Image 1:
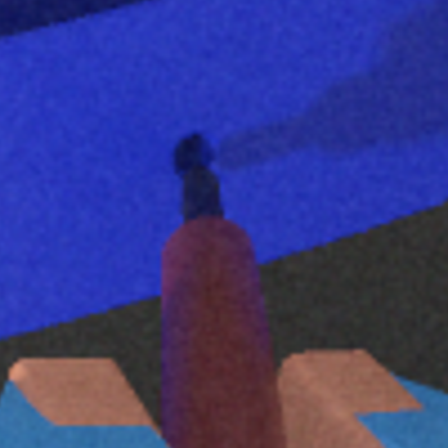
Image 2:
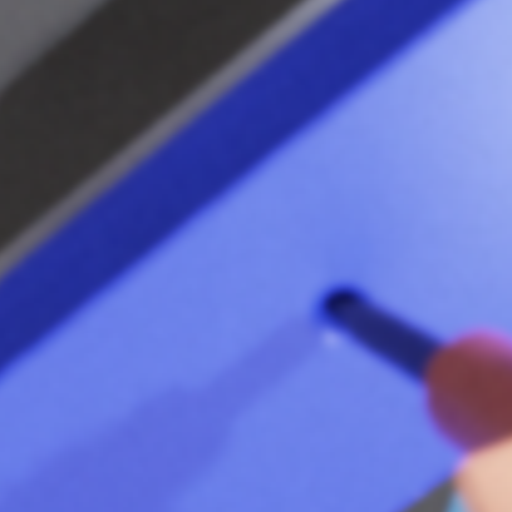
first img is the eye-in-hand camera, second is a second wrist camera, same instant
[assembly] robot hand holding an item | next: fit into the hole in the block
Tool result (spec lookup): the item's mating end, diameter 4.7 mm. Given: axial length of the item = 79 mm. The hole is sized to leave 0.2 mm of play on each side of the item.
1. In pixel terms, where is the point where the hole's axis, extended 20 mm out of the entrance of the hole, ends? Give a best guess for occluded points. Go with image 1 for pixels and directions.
x=261, y=208
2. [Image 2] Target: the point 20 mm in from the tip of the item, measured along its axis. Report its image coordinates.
x=430, y=361
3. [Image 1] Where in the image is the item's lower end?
x=197, y=164
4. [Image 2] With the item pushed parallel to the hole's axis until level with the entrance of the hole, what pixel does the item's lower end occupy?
x=339, y=306
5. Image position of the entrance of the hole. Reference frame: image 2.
x=343, y=315
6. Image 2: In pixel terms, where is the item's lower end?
x=340, y=308
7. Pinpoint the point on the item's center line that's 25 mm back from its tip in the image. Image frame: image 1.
x=206, y=246
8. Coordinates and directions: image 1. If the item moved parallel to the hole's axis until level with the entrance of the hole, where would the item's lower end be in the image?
x=196, y=164
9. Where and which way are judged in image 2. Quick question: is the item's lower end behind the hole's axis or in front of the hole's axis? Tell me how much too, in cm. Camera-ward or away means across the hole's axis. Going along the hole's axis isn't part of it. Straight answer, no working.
0.10 cm in front
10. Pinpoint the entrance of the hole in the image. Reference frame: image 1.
x=197, y=156
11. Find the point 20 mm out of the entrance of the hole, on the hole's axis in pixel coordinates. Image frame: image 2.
x=375, y=417
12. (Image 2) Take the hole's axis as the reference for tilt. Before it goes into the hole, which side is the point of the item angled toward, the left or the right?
It's angled toward the left.
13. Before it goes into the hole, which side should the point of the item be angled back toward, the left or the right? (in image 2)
It should be angled back toward the right.
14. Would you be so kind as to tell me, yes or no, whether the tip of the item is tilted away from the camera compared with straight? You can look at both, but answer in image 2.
Yes
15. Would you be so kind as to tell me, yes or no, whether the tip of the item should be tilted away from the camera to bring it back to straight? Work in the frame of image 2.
No
